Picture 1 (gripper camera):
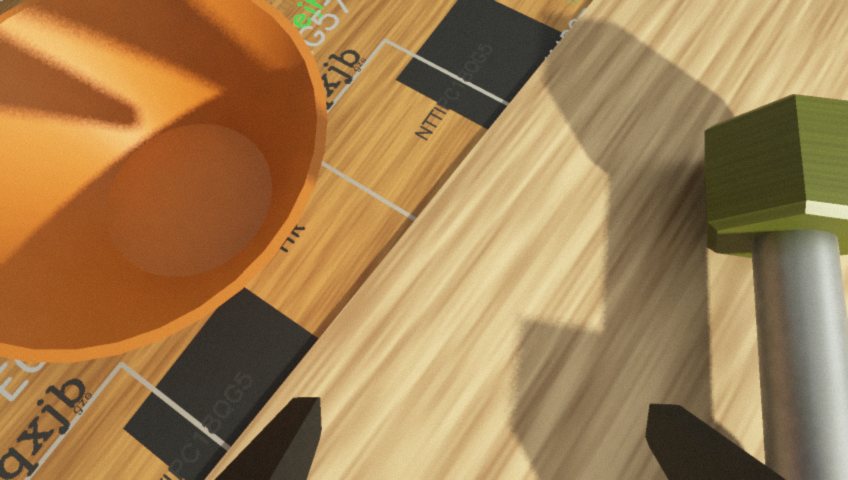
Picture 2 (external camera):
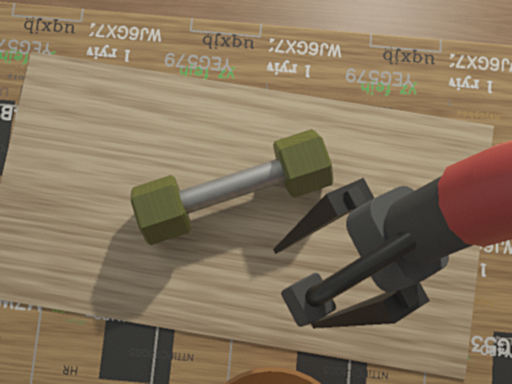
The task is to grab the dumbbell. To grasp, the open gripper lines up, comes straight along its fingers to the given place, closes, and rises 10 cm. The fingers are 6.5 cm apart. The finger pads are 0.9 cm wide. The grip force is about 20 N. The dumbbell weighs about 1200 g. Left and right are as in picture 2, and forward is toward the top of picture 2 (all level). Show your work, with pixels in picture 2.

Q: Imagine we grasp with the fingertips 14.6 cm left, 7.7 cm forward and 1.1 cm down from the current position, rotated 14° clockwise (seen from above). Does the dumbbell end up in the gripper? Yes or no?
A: Open fingertips: (122, 164) and (136, 234)
Their height above the table: 7.4 cm
Way in: clear.
Between the pads: nothing. They close 4.1 cm to the side of it.
Answer: No
